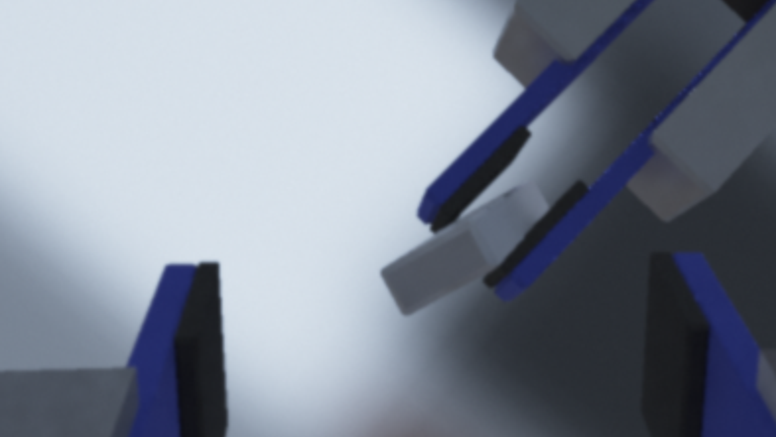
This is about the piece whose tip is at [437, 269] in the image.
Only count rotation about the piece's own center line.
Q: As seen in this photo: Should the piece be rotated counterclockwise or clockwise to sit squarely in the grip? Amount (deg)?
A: Counterclockwise, 17°
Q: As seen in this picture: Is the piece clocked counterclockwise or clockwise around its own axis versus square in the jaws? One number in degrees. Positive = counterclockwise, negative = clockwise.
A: -17
